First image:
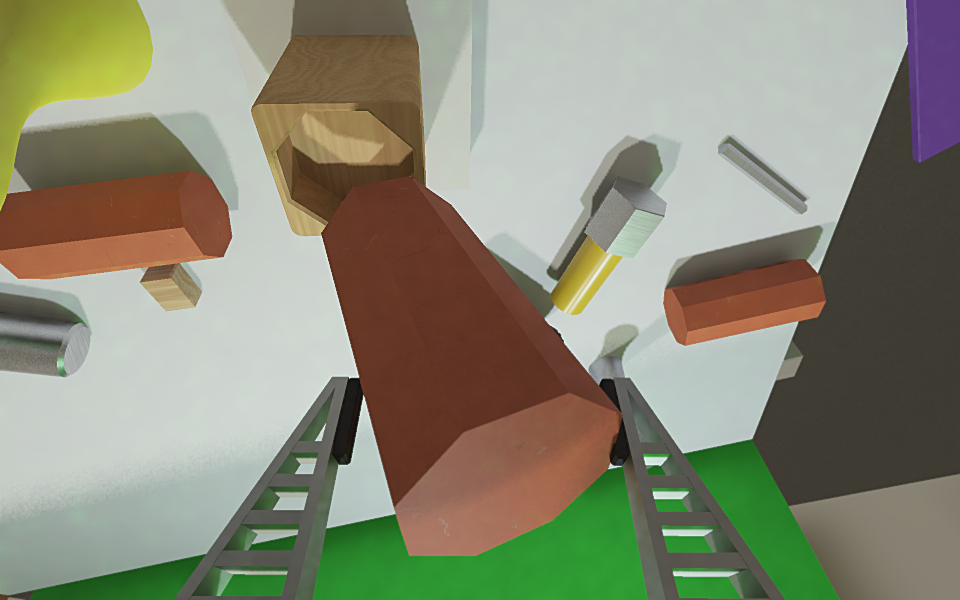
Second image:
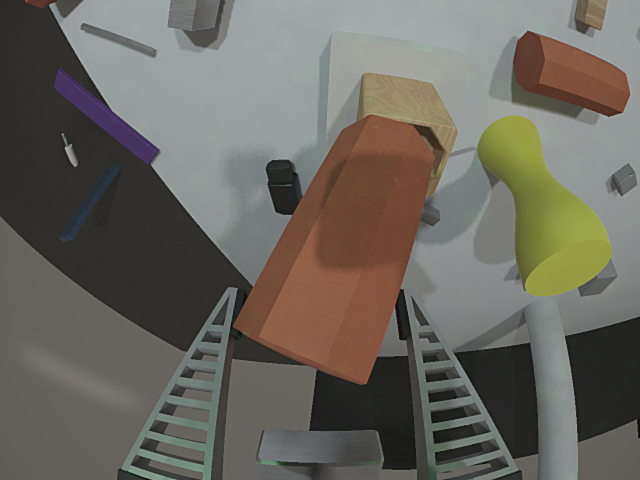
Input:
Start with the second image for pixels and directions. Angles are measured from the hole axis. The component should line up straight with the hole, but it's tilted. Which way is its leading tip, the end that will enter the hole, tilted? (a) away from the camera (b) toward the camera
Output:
b
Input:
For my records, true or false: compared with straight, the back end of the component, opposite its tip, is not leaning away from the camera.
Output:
False
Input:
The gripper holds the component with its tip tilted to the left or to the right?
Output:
The tip is tilted to the right.
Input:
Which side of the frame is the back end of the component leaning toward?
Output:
Left
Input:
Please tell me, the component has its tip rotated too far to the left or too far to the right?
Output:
Too far to the right.
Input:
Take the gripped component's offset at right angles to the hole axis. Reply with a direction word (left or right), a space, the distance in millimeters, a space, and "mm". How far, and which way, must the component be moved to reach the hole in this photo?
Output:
right 7 mm
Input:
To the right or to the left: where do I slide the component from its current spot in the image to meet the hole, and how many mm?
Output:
To the right, 7 mm
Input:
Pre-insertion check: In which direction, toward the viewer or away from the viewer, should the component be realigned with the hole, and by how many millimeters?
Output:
Away from the viewer, 15 mm
